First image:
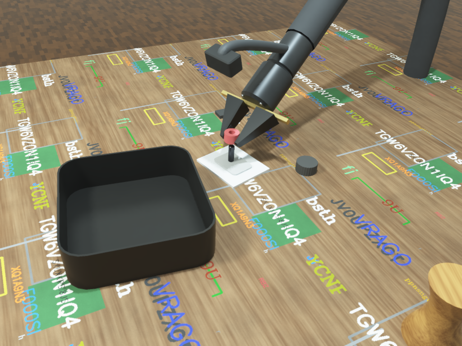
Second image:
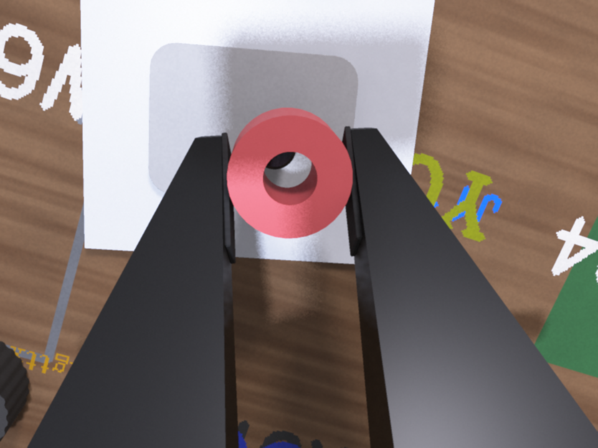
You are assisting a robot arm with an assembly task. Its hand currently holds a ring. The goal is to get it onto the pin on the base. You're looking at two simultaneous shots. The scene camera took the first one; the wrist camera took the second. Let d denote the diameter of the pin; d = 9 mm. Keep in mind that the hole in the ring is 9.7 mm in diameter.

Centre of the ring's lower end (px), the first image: [231, 140]
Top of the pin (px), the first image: [231, 145]
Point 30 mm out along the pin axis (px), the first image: [232, 128]
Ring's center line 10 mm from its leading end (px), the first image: [231, 134]
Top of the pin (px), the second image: [274, 148]
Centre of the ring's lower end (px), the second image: [287, 163]
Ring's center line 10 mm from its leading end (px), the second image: [289, 174]
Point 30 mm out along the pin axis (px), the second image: [278, 179]
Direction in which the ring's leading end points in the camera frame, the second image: [-0.05, -0.28, 0.96]
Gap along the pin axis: 7.3 mm
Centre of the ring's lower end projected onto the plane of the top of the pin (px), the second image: [285, 157]
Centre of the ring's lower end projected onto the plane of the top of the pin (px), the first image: [231, 144]
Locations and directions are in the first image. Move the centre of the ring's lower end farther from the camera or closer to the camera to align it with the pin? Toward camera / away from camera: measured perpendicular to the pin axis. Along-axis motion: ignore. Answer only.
Closer
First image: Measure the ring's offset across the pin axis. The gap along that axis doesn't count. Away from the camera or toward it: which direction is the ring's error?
Away from the camera.
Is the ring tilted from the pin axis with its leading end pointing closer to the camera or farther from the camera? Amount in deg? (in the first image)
0°
